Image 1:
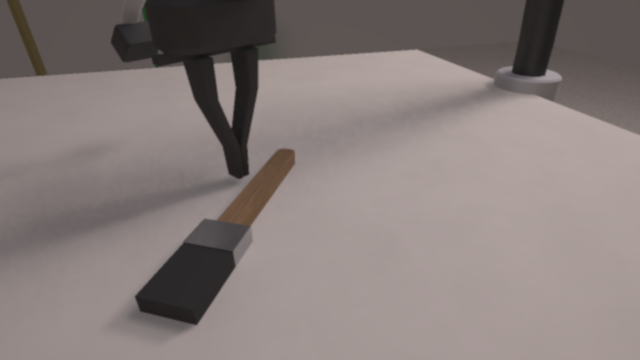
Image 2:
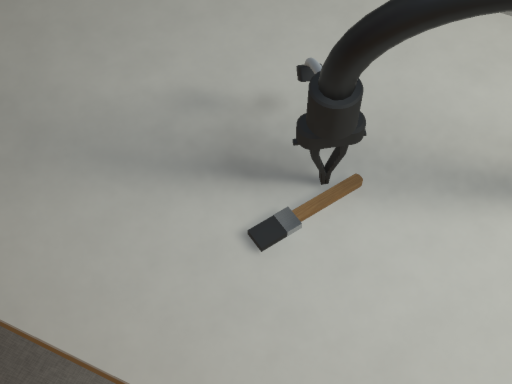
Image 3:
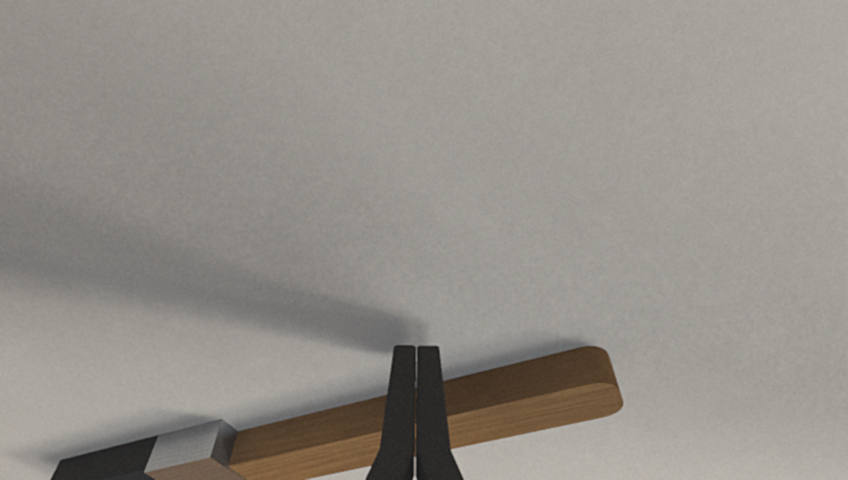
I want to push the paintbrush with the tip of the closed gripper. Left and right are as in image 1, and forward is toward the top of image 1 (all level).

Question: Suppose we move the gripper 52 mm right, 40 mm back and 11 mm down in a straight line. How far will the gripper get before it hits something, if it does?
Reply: About 12 mm
